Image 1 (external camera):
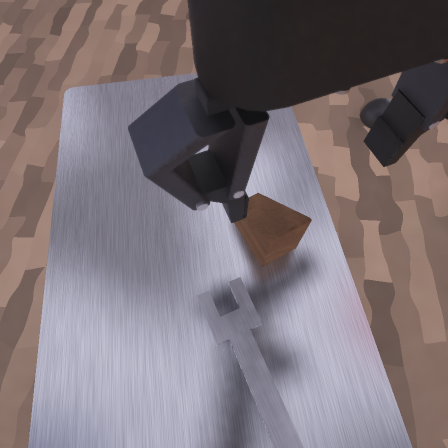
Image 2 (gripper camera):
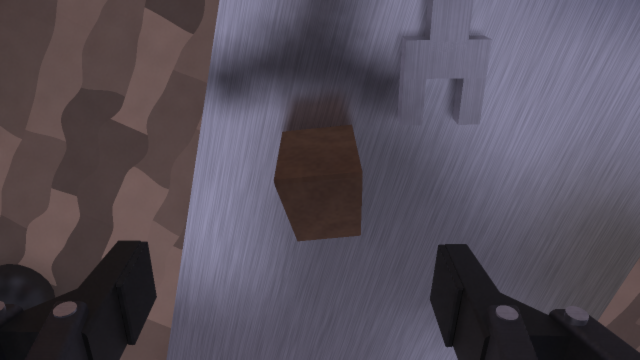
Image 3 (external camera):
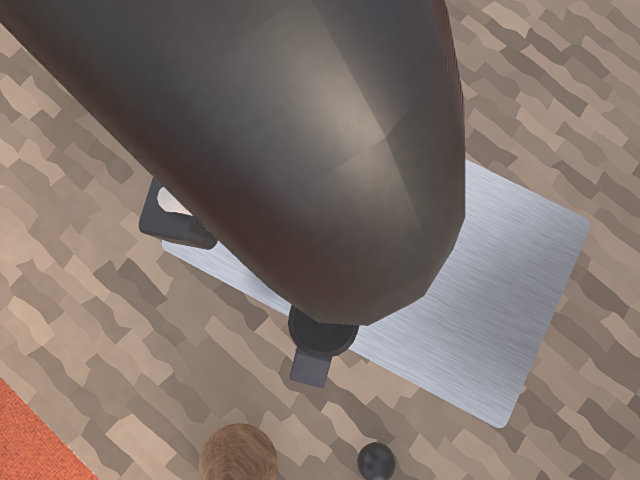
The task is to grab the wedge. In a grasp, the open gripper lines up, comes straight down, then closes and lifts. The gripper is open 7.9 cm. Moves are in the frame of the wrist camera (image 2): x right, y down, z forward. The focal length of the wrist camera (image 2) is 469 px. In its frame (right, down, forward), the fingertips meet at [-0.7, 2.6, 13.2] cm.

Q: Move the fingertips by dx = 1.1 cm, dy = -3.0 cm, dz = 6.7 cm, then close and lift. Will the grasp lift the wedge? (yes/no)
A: yes

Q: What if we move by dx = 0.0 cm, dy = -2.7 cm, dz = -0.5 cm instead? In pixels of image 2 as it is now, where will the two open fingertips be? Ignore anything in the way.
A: [146, 172] and [437, 176]

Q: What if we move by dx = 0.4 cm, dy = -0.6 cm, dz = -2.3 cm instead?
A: [136, 261] and [475, 265]
